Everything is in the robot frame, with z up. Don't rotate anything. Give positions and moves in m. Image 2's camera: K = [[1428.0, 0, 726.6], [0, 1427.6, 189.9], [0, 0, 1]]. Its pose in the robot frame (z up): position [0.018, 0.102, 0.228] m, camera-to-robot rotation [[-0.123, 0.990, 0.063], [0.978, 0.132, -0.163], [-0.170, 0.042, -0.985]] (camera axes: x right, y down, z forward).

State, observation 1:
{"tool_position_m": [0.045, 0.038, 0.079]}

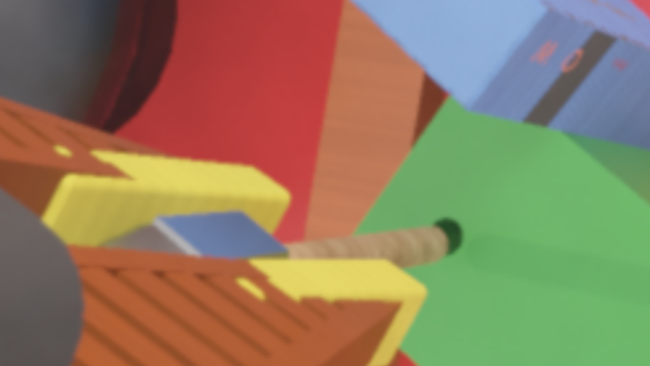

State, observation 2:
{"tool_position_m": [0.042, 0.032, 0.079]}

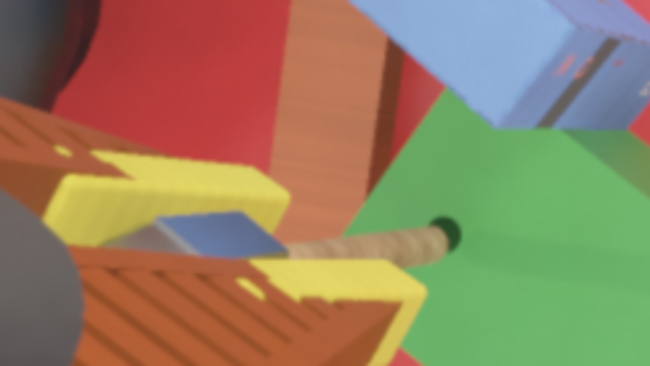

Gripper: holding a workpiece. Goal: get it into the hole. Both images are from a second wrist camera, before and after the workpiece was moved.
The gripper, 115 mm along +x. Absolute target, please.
[0.157, 0.032, 0.079]
